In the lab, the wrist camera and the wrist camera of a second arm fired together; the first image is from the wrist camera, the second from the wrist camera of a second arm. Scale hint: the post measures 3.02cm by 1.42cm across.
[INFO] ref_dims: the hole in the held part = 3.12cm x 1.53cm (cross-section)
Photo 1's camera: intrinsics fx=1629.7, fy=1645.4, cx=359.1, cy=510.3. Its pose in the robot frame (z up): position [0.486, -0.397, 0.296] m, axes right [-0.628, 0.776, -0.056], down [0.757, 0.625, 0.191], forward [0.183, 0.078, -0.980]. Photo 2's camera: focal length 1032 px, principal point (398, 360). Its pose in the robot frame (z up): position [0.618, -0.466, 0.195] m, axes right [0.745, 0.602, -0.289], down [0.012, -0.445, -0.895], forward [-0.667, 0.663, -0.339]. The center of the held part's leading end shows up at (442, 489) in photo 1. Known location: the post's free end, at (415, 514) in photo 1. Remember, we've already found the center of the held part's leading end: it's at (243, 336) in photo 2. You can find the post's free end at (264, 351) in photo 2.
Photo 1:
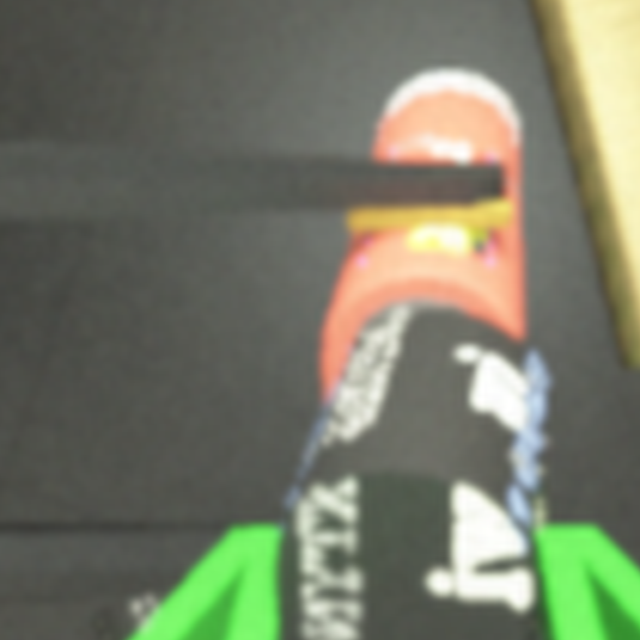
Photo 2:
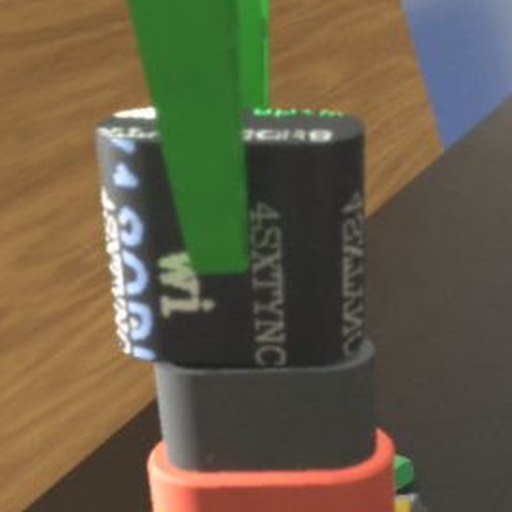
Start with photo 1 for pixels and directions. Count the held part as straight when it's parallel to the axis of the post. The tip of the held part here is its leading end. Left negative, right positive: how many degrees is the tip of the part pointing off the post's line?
4°

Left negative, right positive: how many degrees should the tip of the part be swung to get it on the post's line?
-4°

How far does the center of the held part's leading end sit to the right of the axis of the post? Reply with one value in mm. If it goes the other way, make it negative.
+2.2

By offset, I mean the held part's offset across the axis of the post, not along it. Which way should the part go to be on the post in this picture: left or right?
left

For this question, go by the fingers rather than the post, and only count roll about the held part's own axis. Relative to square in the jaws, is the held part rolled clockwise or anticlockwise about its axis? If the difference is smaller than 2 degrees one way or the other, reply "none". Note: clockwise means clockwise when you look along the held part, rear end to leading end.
none

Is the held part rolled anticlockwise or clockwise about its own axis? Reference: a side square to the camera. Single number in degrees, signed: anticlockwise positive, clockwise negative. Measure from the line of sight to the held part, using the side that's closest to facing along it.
+11

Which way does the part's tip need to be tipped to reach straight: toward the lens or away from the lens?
Away from the lens, by 2°.

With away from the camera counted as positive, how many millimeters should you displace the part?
3.4 mm
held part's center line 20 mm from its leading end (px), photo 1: (415, 611)
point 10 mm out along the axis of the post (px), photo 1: (409, 568)
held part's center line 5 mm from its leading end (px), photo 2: (241, 303)
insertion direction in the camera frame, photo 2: [0.02, 0.93, 0.38]
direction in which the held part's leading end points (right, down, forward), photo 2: [-0.02, 0.90, 0.44]
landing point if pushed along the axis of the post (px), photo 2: (244, 345)
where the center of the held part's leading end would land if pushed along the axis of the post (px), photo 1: (442, 482)
